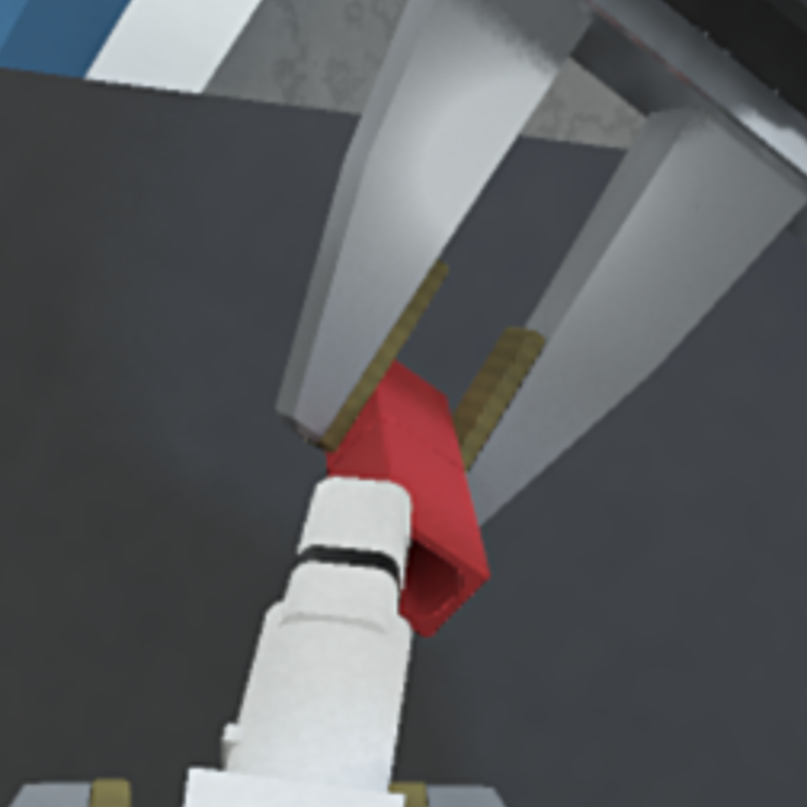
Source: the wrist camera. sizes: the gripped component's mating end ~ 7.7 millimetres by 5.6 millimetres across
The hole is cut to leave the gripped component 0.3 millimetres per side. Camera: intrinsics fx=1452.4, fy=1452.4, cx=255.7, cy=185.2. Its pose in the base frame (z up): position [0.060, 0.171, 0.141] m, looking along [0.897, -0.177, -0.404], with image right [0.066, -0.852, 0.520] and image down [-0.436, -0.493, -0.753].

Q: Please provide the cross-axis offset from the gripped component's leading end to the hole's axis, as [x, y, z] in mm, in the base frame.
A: [-0.9, -11.3, -8.1]
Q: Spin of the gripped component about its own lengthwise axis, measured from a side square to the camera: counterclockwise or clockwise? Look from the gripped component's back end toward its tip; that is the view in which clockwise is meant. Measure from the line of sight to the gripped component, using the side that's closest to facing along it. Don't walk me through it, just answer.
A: Counterclockwise
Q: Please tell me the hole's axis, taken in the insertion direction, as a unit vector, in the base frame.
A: [0.99, 0.00, -0.12]
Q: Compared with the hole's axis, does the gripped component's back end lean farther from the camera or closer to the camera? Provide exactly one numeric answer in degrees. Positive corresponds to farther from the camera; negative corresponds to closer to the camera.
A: -4
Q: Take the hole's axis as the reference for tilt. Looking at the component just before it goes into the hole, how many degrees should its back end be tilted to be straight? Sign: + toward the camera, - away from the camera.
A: -4°
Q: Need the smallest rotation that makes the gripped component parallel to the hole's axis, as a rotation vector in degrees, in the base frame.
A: [1, 3, 10]
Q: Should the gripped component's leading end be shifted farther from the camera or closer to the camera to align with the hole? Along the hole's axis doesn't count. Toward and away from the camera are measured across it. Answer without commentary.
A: Farther
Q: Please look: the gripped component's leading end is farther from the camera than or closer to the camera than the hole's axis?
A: Closer
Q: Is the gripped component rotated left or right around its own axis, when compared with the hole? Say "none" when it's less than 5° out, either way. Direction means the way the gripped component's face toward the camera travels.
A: Left
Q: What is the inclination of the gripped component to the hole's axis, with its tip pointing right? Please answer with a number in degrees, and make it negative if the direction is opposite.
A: +9
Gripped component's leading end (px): x=362, y=509
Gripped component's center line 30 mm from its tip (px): x=309, y=762
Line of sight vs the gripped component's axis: 31°
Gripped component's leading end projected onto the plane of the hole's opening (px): x=355, y=451
